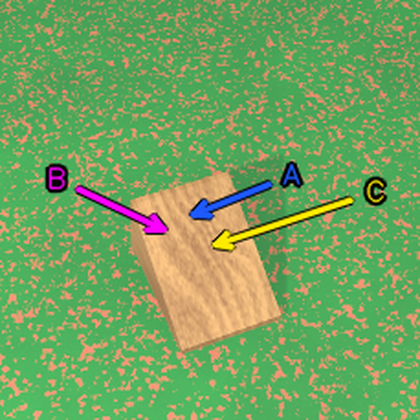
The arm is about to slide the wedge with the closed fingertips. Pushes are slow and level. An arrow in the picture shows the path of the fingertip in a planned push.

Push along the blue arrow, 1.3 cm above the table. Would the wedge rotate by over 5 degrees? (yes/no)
yes

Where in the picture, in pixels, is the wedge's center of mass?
[197, 252]

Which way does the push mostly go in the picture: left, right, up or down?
left

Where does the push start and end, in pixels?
From [269, 184] to [193, 214]
